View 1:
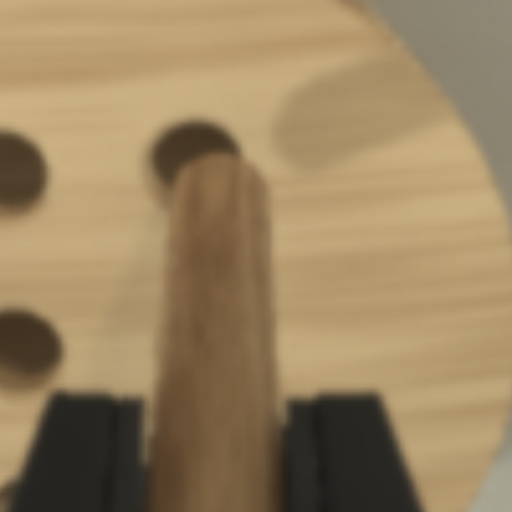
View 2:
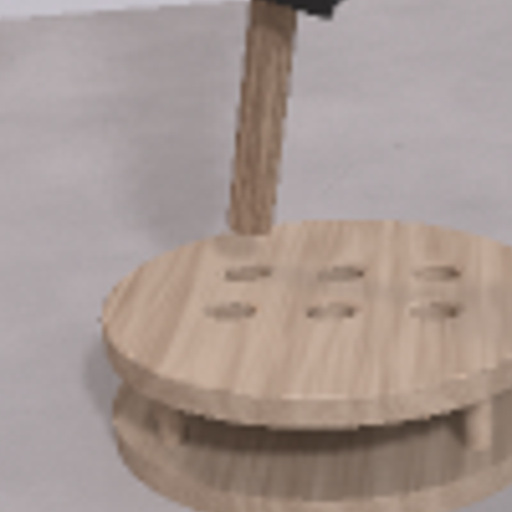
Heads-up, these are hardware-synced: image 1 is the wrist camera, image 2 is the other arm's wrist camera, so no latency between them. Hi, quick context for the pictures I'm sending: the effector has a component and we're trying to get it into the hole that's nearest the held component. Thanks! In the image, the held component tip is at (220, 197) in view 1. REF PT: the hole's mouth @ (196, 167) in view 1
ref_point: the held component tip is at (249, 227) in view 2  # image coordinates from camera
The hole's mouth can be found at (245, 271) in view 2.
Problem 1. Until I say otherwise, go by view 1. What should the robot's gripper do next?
Tilt the component's tail end 9.9 degrees toward the top of the picture, pivoting on its tip. Move the component 2.1 mm to the left and 0.9 mm toward the top of the picture. Then slide it straight in.
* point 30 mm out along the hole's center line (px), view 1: (194, 253)
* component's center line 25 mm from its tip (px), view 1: (217, 325)
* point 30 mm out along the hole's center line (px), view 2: (235, 117)
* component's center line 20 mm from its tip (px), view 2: (260, 126)
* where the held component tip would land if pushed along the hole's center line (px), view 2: (252, 267)
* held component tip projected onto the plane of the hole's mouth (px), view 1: (219, 176)
